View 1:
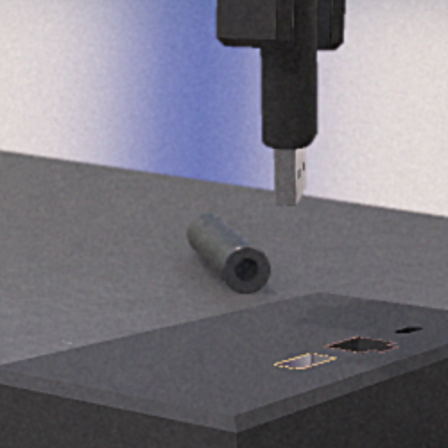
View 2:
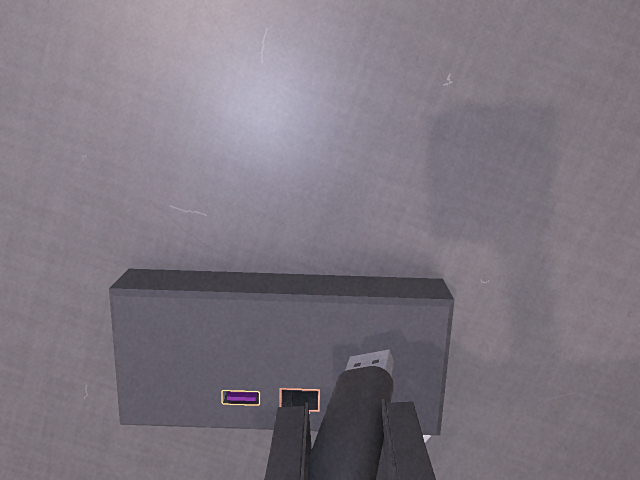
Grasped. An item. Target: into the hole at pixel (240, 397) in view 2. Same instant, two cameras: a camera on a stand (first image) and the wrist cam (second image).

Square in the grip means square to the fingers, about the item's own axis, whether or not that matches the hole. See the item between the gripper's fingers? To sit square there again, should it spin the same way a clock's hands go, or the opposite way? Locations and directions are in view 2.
It should spin the same way as a clock's hands, by 16°.
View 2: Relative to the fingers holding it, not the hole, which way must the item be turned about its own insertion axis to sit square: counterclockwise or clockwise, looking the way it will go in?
Clockwise
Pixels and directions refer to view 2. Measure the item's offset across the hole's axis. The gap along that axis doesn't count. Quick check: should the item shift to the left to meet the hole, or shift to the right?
It should shift to the left.
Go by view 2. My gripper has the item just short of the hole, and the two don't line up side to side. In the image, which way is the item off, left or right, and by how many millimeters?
Right, 39.1 mm
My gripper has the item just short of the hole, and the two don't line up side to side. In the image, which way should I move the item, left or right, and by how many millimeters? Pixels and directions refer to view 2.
Left, 39.1 mm
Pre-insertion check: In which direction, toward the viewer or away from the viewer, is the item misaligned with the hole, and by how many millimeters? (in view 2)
Toward the viewer, 30.9 mm
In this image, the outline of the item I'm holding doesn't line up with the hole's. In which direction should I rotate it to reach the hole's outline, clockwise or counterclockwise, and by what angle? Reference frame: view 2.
Clockwise, 21°.
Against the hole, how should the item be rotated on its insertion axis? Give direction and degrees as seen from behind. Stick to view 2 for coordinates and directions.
Clockwise 21°
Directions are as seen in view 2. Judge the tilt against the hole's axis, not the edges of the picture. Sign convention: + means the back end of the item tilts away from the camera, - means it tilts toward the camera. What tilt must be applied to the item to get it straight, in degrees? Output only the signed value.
-5
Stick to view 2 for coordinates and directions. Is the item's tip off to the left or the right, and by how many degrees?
The right, 12°
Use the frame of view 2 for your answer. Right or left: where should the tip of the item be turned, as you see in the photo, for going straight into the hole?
left
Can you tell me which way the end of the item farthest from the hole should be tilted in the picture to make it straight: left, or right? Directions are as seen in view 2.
Right
